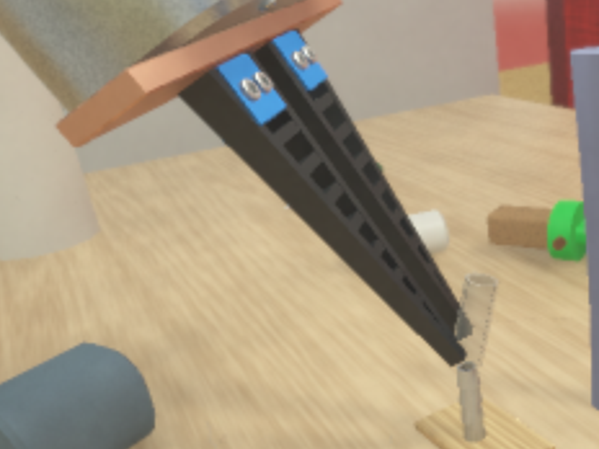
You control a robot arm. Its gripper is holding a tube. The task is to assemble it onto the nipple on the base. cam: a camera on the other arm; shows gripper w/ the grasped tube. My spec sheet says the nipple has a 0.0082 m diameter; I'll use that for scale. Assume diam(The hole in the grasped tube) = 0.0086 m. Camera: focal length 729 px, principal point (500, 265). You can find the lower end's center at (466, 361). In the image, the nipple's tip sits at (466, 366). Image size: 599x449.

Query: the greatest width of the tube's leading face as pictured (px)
33
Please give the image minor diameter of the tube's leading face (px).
16
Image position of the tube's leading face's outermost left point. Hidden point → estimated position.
(449, 359)
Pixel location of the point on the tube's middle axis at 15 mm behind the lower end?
(474, 320)
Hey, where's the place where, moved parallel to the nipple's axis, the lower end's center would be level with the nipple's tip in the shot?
(466, 366)
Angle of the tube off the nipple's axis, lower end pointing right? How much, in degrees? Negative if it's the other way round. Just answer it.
-16
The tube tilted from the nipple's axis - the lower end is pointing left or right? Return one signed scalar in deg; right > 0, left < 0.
-16
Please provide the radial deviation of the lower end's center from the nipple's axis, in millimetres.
0.0
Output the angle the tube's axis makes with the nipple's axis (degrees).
16
